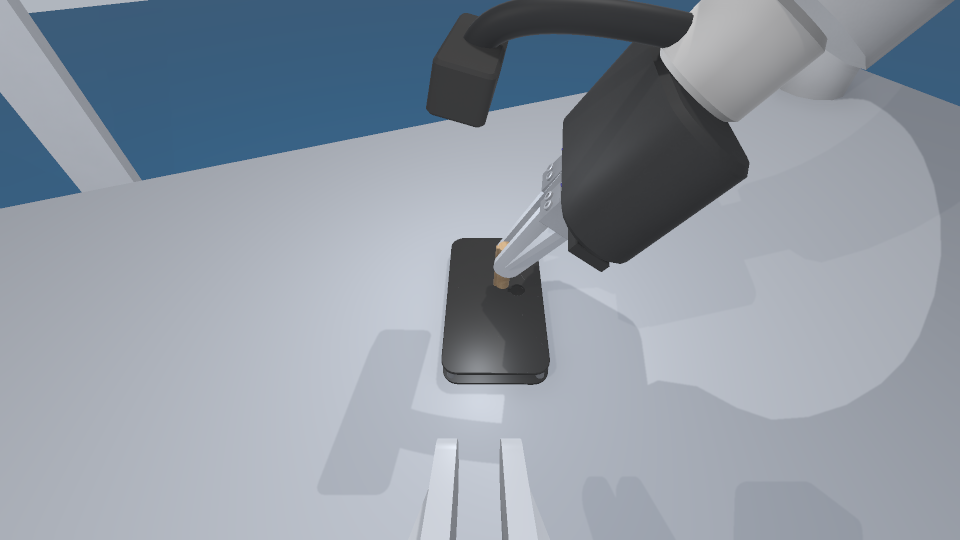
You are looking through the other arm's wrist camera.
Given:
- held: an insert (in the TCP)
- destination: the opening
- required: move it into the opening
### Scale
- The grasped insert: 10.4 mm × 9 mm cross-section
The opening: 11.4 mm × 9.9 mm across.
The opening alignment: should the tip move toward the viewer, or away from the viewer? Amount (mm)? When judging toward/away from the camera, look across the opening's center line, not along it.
3.4 mm toward
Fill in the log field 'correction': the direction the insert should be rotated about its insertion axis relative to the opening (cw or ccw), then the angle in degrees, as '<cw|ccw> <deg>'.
cw 9
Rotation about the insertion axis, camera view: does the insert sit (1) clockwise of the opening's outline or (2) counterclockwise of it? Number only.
2
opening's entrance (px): (517, 289)
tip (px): (502, 283)
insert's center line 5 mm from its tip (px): (502, 279)
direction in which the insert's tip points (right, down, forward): [-0.02, 0.68, 0.73]
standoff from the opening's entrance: 1.5 mm
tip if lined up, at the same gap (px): (517, 288)
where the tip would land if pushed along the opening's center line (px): (502, 285)
